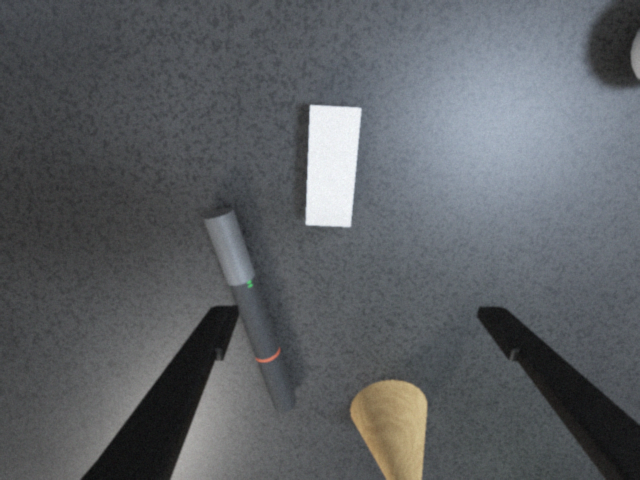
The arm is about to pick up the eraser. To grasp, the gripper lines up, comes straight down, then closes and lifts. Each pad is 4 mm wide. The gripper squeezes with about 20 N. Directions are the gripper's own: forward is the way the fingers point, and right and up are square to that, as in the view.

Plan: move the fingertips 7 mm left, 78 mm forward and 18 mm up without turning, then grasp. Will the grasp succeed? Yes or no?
Yes

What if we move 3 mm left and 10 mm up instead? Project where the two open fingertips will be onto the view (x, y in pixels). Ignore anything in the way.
(227, 283) and (474, 284)

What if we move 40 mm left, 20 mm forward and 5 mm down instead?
(145, 290) and (349, 292)

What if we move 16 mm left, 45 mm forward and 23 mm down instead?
(229, 294) and (394, 295)

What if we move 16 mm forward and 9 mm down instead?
(249, 305) and (454, 306)

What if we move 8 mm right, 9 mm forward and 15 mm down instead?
(269, 329) and (481, 330)

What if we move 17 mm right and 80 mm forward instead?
(300, 225) and (443, 226)

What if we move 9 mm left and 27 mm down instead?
(219, 371) and (437, 372)

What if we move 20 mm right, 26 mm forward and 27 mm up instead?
(302, 208) and (514, 210)
